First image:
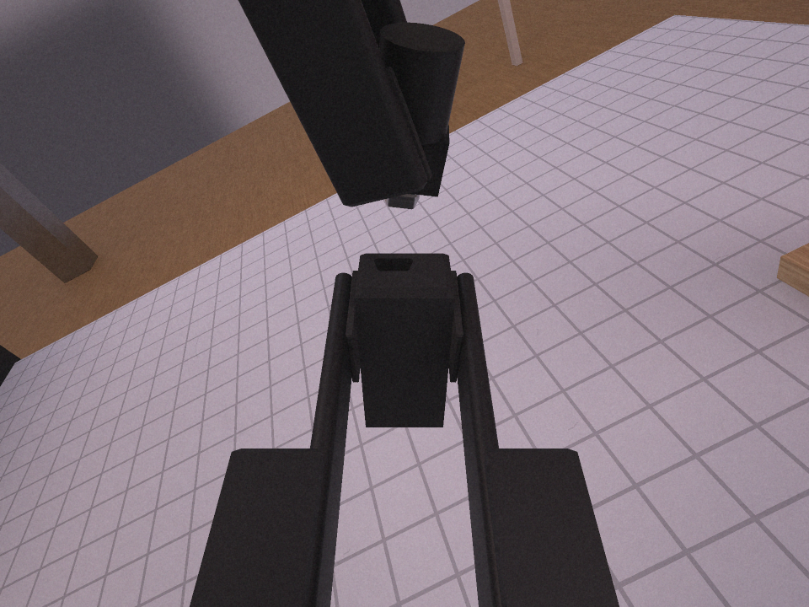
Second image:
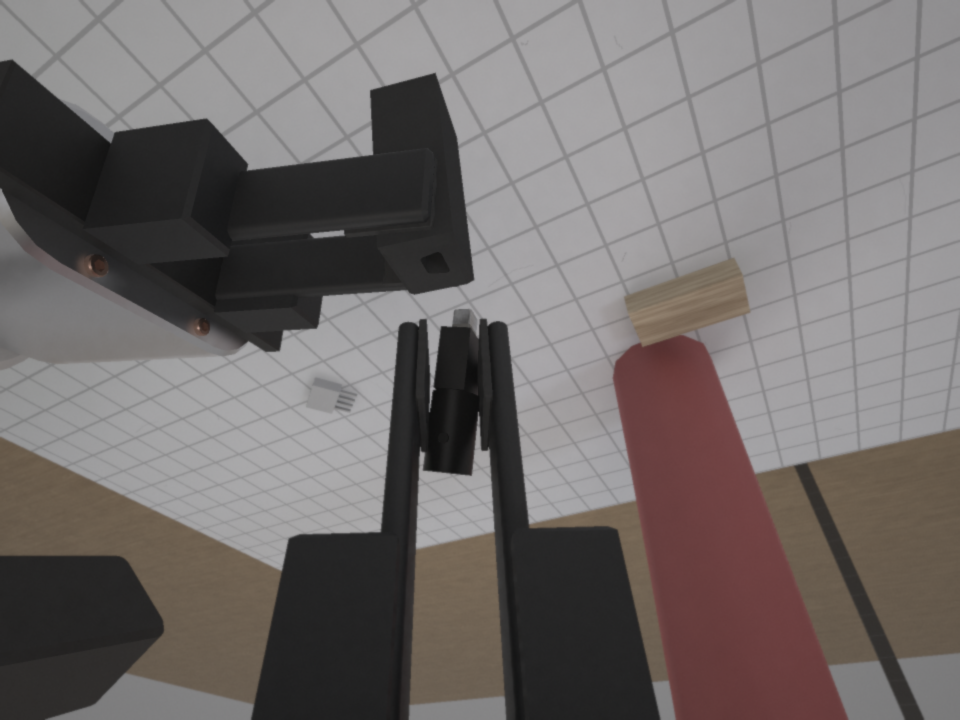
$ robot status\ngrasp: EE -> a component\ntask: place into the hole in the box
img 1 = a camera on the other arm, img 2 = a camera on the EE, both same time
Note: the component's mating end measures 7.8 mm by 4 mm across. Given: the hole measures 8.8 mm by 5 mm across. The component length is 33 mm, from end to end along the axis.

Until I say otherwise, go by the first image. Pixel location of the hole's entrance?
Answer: (393, 264)
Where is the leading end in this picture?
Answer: (400, 202)
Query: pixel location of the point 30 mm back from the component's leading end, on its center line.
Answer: (420, 57)
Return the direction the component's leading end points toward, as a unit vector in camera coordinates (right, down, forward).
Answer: [-0.11, 0.60, 0.79]
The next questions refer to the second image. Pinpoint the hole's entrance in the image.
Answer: (434, 264)
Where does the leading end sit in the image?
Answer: (465, 314)
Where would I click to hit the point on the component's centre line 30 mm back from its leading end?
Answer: (449, 457)
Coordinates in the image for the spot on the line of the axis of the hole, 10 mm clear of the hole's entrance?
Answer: (438, 304)
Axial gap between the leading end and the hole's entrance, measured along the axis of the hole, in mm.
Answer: 12.5 mm
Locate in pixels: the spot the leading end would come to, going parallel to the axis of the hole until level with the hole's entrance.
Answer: (460, 263)
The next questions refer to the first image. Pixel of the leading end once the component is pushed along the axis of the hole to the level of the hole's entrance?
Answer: (401, 251)
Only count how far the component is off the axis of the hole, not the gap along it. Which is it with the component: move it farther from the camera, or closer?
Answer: Move it closer to the camera, 5.3 mm.
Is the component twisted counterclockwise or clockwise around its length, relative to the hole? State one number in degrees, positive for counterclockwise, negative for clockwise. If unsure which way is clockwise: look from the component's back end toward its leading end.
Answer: -2
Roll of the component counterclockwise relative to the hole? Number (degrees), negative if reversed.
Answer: -2
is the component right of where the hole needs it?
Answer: yes
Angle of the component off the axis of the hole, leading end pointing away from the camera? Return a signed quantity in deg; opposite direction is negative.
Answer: 14
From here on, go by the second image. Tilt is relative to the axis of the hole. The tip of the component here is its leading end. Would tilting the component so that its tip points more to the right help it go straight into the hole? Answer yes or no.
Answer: no
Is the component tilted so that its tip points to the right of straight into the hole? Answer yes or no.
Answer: yes
